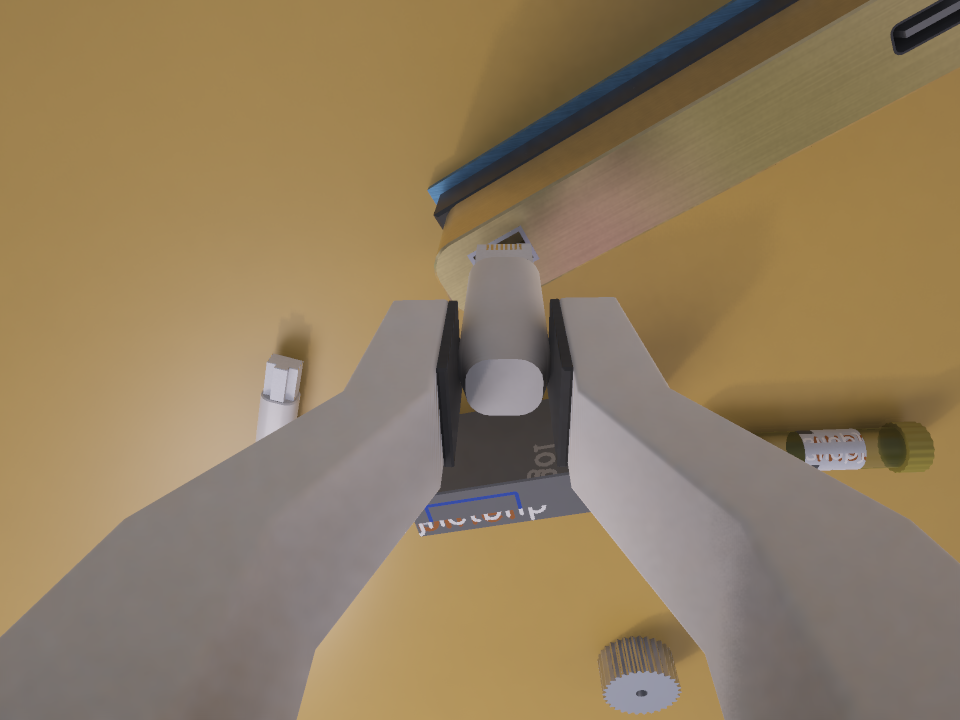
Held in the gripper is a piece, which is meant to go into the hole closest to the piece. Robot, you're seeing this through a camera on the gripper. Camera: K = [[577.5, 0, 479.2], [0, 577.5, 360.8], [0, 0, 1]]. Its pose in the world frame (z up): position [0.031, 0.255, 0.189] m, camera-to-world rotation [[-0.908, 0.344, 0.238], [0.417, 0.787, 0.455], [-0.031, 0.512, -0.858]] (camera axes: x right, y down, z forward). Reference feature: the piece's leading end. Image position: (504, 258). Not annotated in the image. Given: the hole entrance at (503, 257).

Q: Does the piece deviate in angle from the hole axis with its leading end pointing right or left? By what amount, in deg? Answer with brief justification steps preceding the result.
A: Leading end at (504, 258)
50 mm back along its center line: (504, 381)
If it were straight, that would be at (505, 382)
The difference has a component of 1.7 px left
At about 6.93 px/mm, that's 1.7 / 6.93 = 0.2 mm
Its rear end leans asin(0.2 / 50) = 0° that way
Final answer: 0 degrees
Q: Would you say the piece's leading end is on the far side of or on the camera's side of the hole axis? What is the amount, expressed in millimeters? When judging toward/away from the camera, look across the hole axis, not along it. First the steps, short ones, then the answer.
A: Leading end at (504, 258), hole at (503, 257)
Gap along the axis ≈ 7.4 mm
Pushed straight in, it lands at (503, 246)
Its miss has a component of 10.5 px towards the camera
Scale that way ≈ 4.14 px/mm
Offset = 10.5 / 4.14 = 2.5 mm
Final answer: 2.5 mm to the camera's side
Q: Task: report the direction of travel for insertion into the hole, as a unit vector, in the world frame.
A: [0.00, 0.00, -1.00]
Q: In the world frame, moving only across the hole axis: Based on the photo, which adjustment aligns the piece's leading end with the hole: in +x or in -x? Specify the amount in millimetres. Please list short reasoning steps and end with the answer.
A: Move right ≈ -0.2 mm, along [-0.92, 0.39, 0.00]
Move away from the camera ≈ 2.5 mm, along [0.39, 0.92, 0.00]
x: -0.2 × -0.92 + 2.5 × 0.39 = 1.2 mm
Final answer: 1.2 mm +x
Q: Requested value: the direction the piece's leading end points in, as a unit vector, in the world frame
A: [0.00, 0.00, -1.00]
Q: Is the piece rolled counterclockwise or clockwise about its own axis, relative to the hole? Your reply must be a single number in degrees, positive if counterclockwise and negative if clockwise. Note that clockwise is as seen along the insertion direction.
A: -29
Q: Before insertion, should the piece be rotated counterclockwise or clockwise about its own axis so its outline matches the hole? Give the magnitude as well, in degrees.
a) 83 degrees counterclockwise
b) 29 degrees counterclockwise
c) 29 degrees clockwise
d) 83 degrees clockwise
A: b
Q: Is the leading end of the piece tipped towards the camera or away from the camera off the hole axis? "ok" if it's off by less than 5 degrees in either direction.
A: ok
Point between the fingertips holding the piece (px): (504, 344)
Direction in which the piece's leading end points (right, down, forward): [0.04, -0.51, 0.86]
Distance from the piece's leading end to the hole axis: 2.6 mm
